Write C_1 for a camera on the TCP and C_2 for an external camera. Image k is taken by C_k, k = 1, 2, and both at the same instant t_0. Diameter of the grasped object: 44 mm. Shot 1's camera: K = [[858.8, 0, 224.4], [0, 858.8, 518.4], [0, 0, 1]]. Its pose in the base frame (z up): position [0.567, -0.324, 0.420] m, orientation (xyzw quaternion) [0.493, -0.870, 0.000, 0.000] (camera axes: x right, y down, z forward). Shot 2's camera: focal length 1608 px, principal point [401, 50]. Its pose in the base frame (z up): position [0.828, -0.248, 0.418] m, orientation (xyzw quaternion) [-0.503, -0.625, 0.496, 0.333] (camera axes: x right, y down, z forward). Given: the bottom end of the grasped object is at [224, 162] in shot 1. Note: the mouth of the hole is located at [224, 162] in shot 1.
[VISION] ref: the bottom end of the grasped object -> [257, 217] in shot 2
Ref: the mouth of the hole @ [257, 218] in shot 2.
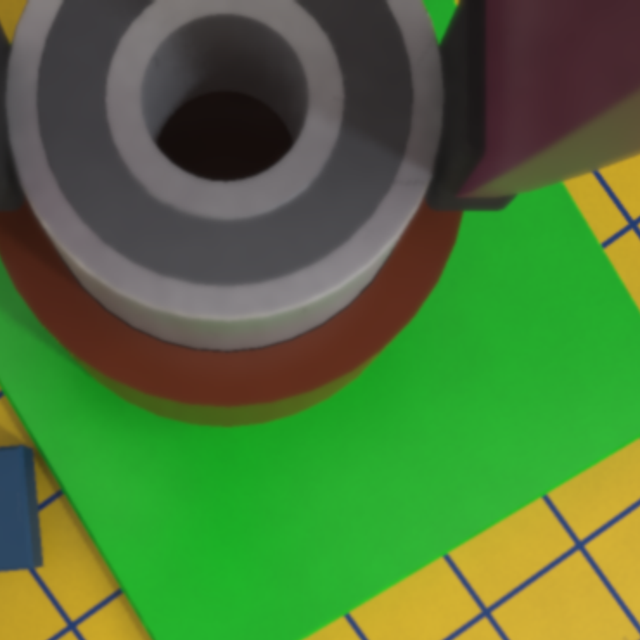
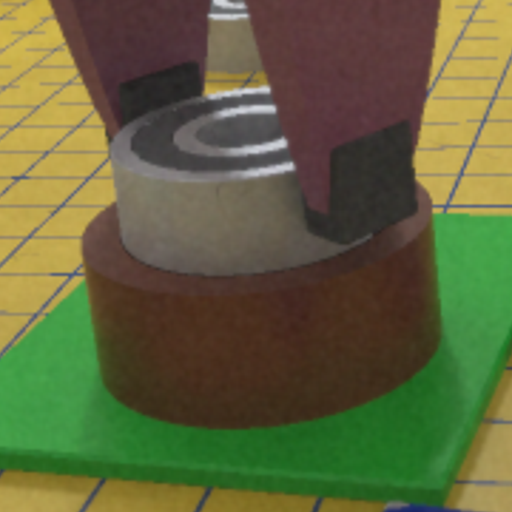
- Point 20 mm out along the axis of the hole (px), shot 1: [224, 74]
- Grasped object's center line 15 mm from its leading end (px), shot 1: [224, 99]
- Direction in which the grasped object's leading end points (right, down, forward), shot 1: [0.00, 0.00, 1.00]
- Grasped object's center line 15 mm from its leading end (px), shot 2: [247, 131]
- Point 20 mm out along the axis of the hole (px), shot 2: [244, 102]
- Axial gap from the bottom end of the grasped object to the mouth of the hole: 0.1 mm
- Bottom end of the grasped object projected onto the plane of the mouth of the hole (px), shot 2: [257, 218]
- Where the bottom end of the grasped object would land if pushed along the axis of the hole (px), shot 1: [224, 162]
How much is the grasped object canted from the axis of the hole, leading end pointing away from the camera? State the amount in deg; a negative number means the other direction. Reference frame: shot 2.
0
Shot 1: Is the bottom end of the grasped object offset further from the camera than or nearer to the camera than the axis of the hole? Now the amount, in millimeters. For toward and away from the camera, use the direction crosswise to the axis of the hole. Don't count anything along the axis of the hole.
0.0 mm
